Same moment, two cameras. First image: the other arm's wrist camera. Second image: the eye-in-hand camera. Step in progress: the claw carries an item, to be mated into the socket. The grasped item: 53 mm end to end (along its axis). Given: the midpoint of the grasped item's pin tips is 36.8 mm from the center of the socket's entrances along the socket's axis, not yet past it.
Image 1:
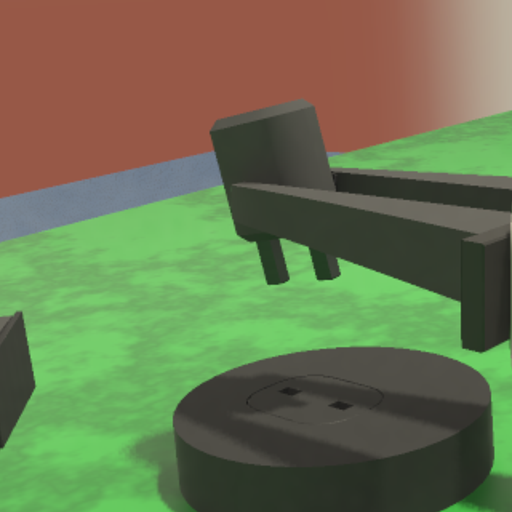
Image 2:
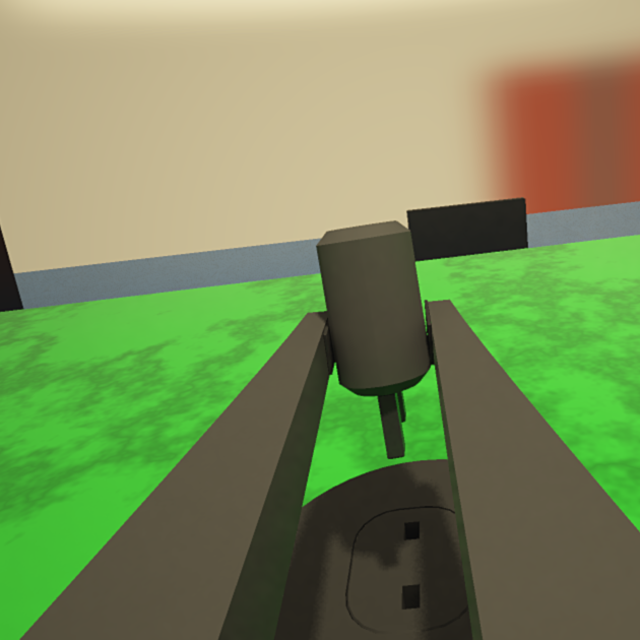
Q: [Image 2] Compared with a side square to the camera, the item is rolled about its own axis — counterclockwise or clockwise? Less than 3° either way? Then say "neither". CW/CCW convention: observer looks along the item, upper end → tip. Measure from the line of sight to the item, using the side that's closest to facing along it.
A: Clockwise
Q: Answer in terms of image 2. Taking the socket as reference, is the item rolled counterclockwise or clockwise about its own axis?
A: Counterclockwise
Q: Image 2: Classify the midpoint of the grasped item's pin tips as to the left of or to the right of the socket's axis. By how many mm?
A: 0.5 mm right
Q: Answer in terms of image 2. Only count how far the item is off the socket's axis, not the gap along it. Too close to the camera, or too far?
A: Too far.
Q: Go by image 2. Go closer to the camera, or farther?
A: Closer.
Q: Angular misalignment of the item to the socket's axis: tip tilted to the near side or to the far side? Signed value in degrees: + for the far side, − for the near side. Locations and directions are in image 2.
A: -11
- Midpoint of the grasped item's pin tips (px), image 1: (303, 281)
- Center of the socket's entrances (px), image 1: (314, 398)
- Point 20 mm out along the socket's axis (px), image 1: (309, 335)
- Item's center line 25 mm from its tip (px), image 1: (282, 200)
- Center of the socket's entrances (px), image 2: (411, 561)
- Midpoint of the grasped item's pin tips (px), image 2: (398, 435)
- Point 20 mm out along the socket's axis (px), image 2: (403, 496)
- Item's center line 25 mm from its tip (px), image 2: (382, 337)
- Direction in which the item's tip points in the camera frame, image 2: [0.16, 0.99, 0.05]
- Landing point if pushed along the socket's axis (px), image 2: (412, 557)
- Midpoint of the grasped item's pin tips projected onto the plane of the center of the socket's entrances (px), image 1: (313, 397)
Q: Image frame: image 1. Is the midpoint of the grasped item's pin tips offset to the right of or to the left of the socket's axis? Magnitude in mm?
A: 0.5 mm left
